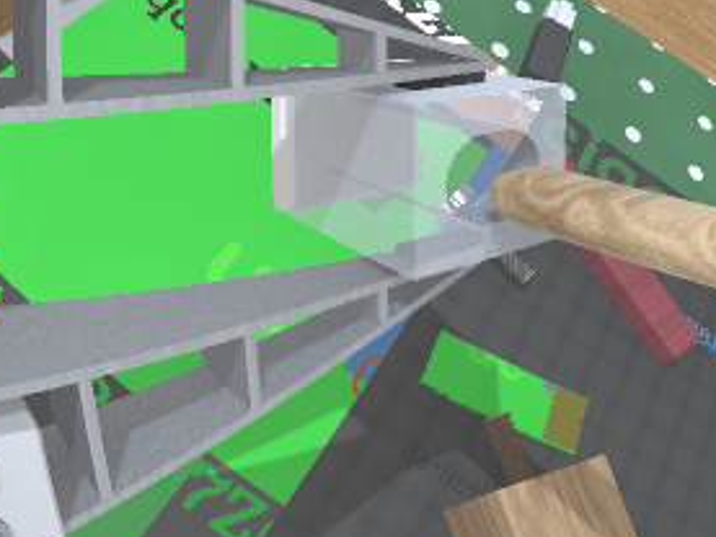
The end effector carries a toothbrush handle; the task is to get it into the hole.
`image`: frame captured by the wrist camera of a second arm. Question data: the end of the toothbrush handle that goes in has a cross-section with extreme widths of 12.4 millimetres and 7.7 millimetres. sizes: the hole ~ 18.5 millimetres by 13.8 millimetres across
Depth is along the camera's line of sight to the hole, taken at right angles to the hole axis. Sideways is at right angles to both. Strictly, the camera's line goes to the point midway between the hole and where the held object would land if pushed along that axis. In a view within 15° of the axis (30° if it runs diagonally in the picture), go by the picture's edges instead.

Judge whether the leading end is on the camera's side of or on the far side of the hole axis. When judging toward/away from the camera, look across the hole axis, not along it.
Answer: Far side
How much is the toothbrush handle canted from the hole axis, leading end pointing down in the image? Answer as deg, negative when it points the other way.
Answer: -1
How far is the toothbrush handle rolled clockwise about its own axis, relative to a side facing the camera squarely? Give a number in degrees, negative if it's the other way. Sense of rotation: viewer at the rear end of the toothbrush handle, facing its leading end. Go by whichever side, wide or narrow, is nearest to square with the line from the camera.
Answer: -20
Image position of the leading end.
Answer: x=509, y=187
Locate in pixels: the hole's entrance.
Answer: x=495, y=177
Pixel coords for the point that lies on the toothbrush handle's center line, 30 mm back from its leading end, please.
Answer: x=677, y=236
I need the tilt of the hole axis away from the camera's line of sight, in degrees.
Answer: 45°
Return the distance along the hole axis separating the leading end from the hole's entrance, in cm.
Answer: 0.09 cm
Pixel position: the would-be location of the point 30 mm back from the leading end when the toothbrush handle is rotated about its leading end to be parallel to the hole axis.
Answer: x=677, y=233
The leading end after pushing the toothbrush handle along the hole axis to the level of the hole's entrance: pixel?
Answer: x=505, y=185
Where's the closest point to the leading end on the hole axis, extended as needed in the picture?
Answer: x=499, y=179
